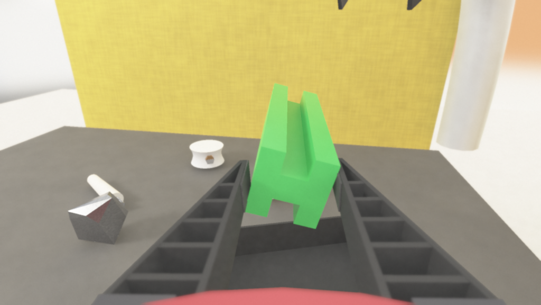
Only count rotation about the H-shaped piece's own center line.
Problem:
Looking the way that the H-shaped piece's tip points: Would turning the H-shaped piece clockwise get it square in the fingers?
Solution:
No
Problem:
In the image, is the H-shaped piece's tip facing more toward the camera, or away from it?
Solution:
Away
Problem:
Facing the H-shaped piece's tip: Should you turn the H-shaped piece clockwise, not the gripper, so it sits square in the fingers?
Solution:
Yes
